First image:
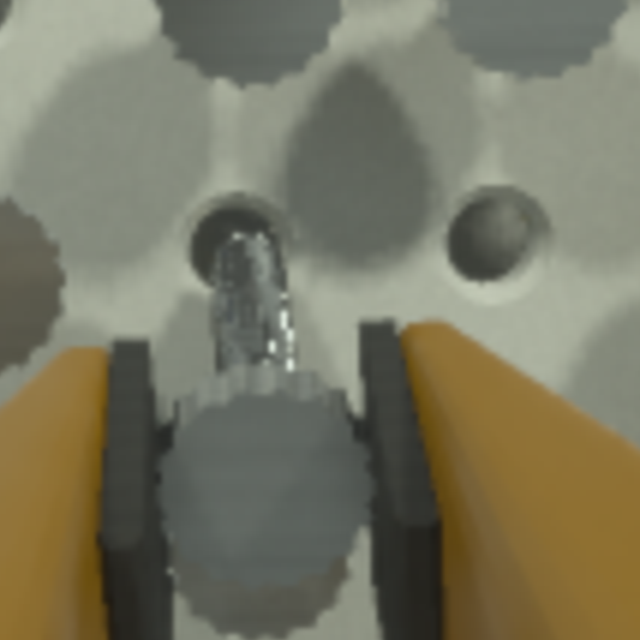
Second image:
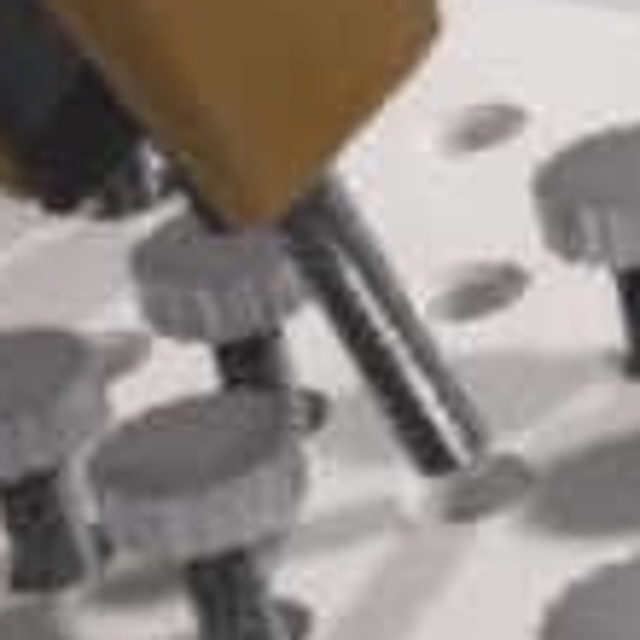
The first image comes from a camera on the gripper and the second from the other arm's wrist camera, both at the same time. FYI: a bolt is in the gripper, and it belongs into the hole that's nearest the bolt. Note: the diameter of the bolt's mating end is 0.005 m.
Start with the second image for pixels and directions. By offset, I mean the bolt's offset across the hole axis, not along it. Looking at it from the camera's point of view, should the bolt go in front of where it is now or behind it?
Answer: behind
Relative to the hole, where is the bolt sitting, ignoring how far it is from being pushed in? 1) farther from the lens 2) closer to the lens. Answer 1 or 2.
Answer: 2
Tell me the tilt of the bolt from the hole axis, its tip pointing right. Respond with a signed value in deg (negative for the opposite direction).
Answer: 14
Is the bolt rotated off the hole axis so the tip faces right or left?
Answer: right
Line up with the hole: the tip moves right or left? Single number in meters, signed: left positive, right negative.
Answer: -0.0002
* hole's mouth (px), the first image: (236, 252)
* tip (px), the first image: (248, 267)
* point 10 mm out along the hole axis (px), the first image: (251, 271)
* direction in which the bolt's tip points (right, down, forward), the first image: [0.01, -0.38, 0.92]
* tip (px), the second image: (452, 453)
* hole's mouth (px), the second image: (464, 486)
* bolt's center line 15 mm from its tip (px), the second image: (338, 258)
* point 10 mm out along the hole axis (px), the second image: (427, 339)
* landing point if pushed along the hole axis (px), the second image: (462, 494)
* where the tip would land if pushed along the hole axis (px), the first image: (244, 262)
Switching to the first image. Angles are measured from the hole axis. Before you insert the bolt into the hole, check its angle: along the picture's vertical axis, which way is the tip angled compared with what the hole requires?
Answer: Up
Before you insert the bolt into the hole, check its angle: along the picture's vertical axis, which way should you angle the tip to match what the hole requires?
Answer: Down
